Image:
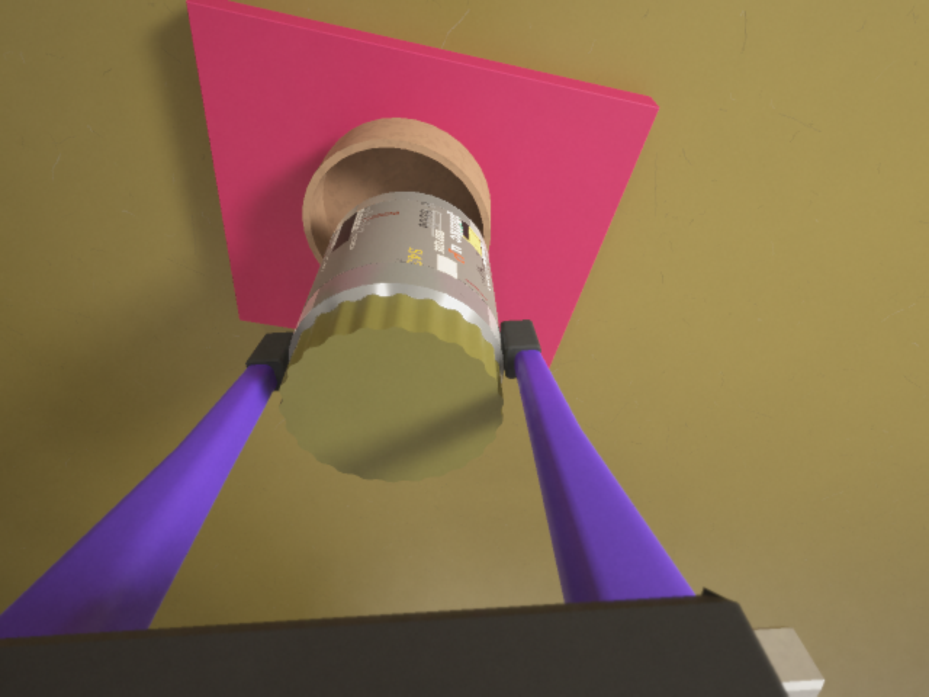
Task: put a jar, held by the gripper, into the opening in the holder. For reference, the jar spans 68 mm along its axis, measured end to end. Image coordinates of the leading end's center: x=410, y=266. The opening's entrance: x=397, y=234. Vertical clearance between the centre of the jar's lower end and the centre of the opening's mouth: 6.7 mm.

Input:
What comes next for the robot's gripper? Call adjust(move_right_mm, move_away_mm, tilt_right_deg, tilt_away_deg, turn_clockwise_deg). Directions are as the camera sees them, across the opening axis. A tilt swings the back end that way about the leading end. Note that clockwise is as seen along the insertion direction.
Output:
adjust(-6.6, -6.2, -3, 5, 0)

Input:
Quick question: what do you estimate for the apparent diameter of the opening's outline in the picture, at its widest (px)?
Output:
178 px

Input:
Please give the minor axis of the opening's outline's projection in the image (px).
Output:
151 px

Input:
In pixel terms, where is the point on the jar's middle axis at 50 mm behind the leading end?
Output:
x=399, y=364

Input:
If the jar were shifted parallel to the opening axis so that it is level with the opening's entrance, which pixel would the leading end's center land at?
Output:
x=412, y=255
